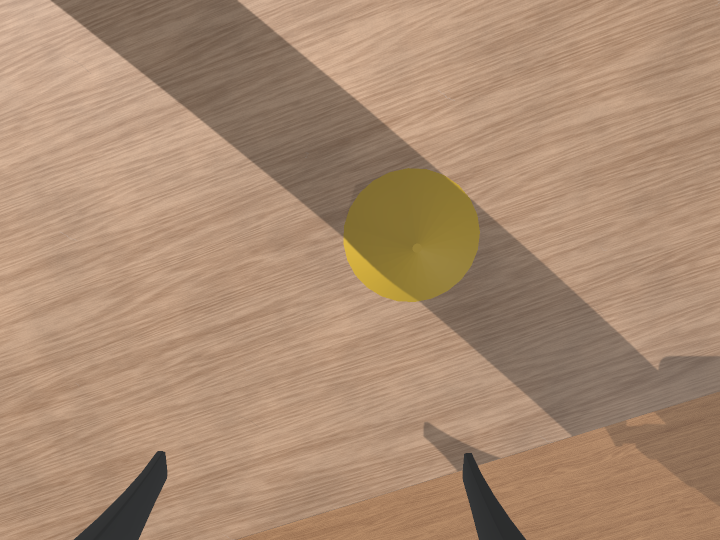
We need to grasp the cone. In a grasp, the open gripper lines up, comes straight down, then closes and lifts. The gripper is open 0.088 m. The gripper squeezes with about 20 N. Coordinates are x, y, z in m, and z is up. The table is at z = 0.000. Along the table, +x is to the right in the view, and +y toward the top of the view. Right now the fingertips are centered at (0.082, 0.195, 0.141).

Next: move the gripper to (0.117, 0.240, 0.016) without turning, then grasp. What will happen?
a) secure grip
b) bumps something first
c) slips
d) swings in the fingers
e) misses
c

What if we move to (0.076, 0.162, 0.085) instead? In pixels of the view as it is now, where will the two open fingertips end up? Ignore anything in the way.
(207, 443) and (416, 445)

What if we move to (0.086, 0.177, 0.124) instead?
(200, 478) and (459, 479)

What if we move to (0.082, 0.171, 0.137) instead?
(179, 520) and (456, 521)

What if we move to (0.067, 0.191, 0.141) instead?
(117, 476) and (412, 477)
